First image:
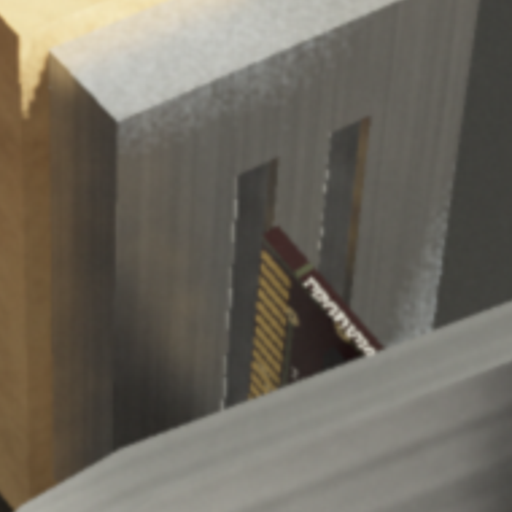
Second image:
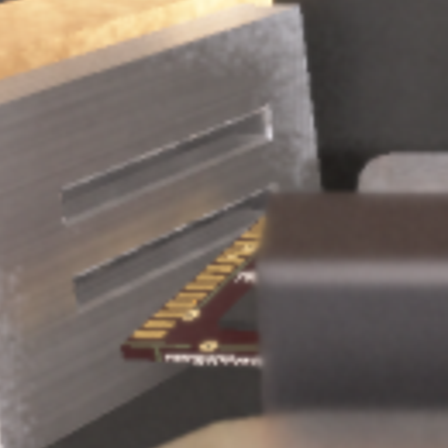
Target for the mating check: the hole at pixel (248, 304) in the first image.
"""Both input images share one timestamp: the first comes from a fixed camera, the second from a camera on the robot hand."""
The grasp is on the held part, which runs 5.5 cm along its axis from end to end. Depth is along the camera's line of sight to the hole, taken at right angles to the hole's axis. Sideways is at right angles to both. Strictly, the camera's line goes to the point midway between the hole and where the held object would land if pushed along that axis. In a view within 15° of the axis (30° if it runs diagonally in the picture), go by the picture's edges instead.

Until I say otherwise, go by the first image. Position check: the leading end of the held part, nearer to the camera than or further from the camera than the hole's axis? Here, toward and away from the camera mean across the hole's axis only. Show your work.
The first image: tip at (260, 324), hole at (248, 304)
The second image: tip at (199, 280), hole at (185, 243)
Let g be the gap along the axis, d the offset away from the first image's camera, and s the offset to the right in the first image
s ≈ -0.5 mm
In the first image it looks 1.9 mm out along the axis: 0.84 g + 0.54 d = 1.9
In the second image it looks 3.7 mm across the axis (down is positive): -0.82 d - 0.58 s = 3.7
Solving: g = 4.9 mm, d = -4.2 mm
Answer: Nearer

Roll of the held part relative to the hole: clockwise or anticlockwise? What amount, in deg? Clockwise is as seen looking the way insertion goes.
Anticlockwise, 8°

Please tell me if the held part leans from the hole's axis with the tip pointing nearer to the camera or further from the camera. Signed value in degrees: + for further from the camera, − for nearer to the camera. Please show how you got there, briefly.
Tip at (260, 324)
10 mm back along its center line: (332, 409)
If it were straight, that would be at (330, 399)
The difference has a component of 10.3 px further from the camera
At about 6.03 px/mm, that's 10.3 / 6.03 = 1.7 mm
Its back end leans asin(1.7 / 10) = 10° that way, so its tip points nearer to the camera
Answer: -10
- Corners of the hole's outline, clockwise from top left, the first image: (241, 178), (273, 164), (254, 417), (226, 431)
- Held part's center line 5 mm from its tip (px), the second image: (237, 281)
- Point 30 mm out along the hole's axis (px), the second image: (397, 274)
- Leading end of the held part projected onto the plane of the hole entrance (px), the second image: (166, 275)
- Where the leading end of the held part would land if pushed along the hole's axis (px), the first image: (226, 288)

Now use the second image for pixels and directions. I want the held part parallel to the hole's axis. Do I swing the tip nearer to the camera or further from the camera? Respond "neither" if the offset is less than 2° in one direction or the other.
Further

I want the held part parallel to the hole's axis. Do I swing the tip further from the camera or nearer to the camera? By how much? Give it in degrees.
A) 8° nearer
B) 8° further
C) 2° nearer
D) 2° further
B

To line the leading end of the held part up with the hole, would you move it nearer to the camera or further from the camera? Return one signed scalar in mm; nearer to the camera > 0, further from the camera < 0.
-2.0

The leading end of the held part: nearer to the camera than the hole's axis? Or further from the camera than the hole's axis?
Nearer
